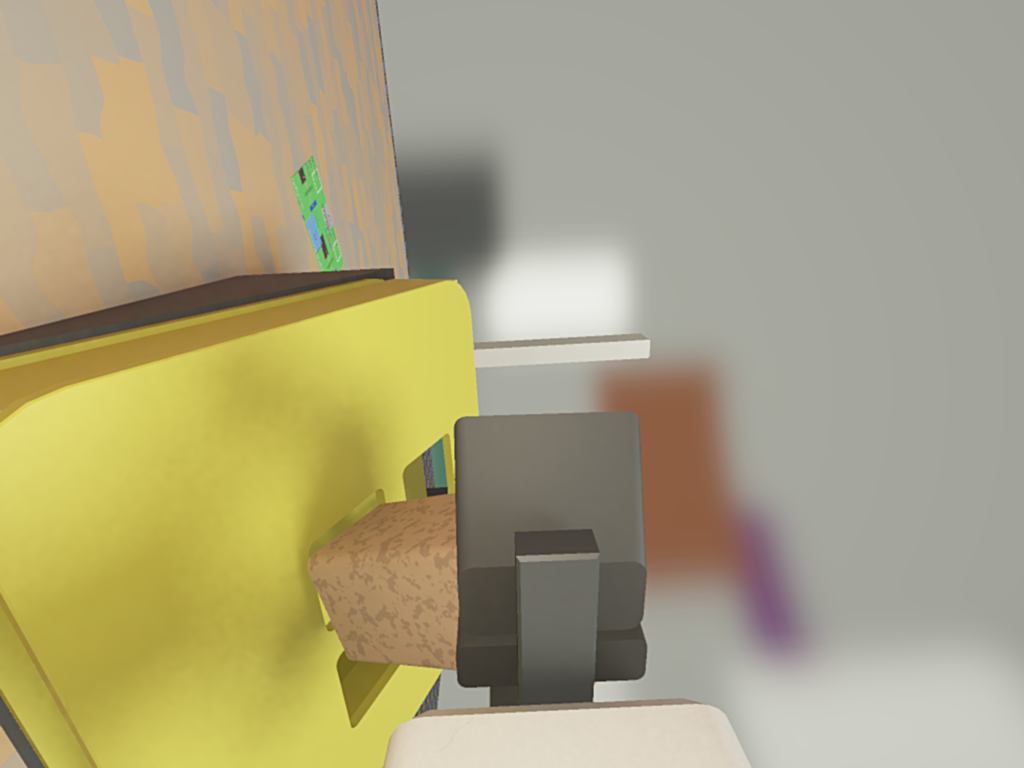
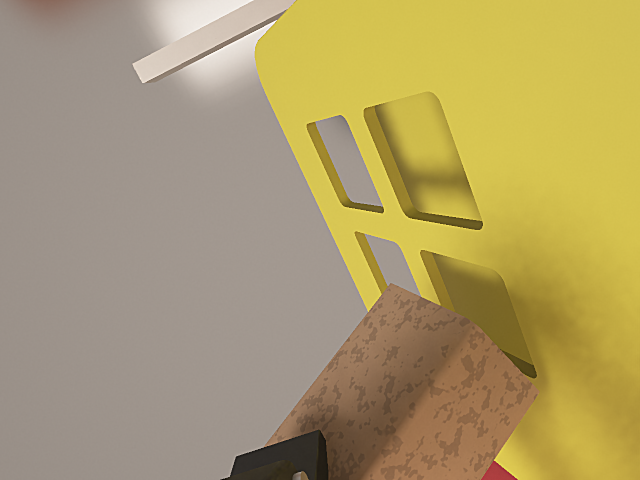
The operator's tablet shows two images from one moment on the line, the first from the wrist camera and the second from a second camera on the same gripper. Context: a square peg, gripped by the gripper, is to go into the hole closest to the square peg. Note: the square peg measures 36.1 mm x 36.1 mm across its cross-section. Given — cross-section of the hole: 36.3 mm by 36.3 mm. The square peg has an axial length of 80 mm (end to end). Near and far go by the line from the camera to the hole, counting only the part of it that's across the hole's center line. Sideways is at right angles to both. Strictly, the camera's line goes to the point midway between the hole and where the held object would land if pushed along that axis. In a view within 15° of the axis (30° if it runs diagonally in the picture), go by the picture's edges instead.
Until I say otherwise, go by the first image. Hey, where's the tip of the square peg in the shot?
(369, 575)

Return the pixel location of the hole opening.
(357, 556)

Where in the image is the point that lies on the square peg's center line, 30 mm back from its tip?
(438, 573)

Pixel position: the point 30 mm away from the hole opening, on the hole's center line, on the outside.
(429, 579)

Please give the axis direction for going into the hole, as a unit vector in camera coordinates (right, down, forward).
[-0.91, -0.10, 0.39]

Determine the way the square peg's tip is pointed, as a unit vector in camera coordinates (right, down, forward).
[-0.84, 0.23, 0.50]

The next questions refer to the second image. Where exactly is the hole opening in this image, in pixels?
(473, 309)

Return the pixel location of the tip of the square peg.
(460, 334)

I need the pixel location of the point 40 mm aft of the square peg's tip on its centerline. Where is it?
(373, 454)

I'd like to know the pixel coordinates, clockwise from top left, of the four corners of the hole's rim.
(417, 248), (500, 271), (539, 382), (454, 337)

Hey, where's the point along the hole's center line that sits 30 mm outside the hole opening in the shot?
(394, 366)

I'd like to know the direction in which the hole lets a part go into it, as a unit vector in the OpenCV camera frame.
[0.83, -0.49, 0.27]

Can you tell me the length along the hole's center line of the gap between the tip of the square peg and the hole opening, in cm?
1.03 cm

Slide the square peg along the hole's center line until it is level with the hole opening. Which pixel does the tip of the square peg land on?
(486, 314)

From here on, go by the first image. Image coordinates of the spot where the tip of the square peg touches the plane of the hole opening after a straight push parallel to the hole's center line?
(345, 567)

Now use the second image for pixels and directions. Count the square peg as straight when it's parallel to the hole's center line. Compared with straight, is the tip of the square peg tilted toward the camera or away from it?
The tip is tilted 13° toward the camera.

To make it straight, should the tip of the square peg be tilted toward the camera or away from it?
The tip should be tilted 13° away from the camera.

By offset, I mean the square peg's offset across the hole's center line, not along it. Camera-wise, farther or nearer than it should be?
Nearer

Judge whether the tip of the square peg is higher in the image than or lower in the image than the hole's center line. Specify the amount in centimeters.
Lower, 0.34 cm

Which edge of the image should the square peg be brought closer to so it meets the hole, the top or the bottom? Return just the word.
top

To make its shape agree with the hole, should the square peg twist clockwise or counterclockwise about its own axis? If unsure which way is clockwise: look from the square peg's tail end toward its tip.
Counterclockwise

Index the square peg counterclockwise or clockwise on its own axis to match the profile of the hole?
Counterclockwise

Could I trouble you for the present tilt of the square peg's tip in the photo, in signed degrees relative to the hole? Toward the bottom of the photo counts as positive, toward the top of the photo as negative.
-16°

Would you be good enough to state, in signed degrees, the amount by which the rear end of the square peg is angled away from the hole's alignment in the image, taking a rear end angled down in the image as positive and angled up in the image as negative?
+16°
